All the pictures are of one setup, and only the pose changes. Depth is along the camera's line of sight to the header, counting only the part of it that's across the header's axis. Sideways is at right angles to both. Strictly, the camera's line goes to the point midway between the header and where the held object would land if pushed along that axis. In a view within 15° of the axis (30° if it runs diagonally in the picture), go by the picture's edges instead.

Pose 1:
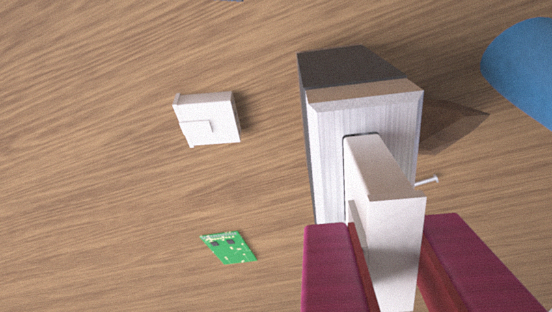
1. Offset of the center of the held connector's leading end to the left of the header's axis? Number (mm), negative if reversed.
0

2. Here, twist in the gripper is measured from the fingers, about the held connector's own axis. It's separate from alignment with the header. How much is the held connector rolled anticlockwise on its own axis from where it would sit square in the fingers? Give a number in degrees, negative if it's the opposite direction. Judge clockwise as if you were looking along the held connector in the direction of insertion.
0.0

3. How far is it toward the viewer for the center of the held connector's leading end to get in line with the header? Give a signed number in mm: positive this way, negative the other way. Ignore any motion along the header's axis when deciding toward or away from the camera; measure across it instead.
0

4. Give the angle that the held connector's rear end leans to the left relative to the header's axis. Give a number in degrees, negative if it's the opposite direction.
0.0
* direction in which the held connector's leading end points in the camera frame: [0.03, -0.47, 0.88]

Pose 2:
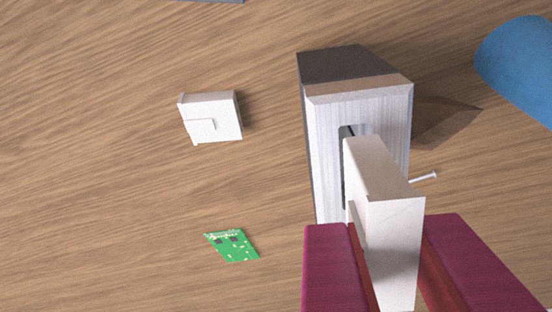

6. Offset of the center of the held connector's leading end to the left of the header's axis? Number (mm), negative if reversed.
0

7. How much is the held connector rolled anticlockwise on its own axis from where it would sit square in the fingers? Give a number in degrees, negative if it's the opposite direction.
0.7

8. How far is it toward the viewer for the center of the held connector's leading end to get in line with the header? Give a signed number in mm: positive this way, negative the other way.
0
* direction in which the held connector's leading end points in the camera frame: [0.03, -0.47, 0.88]
